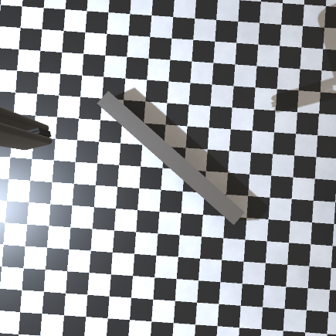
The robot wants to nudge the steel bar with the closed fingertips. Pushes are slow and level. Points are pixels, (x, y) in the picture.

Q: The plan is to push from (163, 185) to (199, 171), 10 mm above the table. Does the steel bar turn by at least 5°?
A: Yes.

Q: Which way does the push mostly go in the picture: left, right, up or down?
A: right
